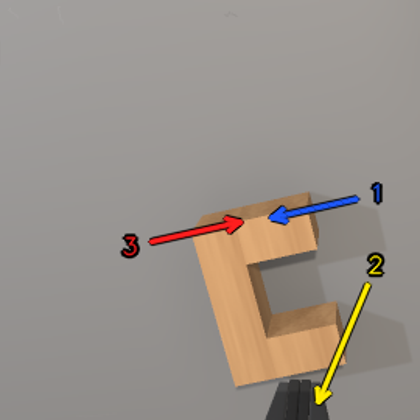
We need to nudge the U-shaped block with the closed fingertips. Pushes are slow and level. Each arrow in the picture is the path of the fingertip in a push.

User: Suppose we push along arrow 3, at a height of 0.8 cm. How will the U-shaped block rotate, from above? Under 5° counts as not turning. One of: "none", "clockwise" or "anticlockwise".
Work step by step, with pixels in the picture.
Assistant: The push goes from (151, 241) to (239, 222).
In the picture, it goes mostly right.
The center of mass is at (264, 289). Projected to the push's height, it's at (265, 285).
The push's line passes above the center of mass.
Pushing right, above the center of mass, turns it clockwise.
Answer: clockwise
